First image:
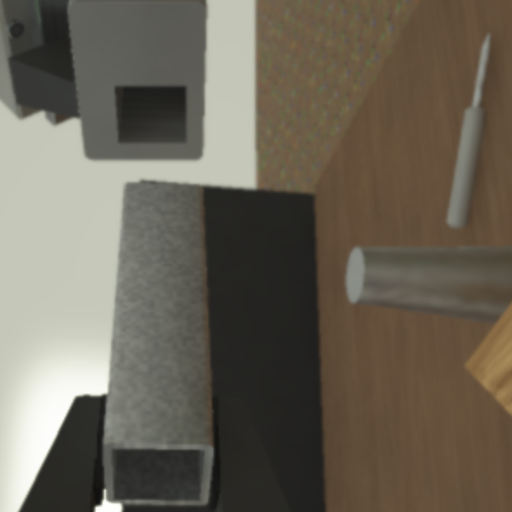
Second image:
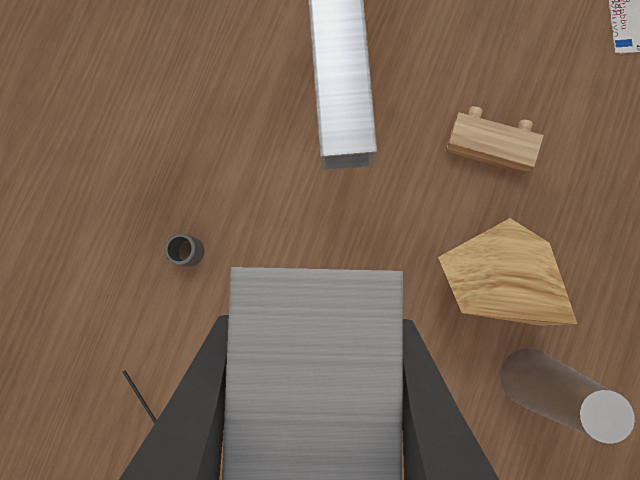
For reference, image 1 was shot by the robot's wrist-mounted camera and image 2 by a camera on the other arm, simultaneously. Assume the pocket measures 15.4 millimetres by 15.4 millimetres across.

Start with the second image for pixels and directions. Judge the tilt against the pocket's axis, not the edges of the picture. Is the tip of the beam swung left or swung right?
It's swung right.
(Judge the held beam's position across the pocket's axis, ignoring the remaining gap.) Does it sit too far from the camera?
Yes.
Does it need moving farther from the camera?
No.
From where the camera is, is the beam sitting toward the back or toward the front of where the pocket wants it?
back
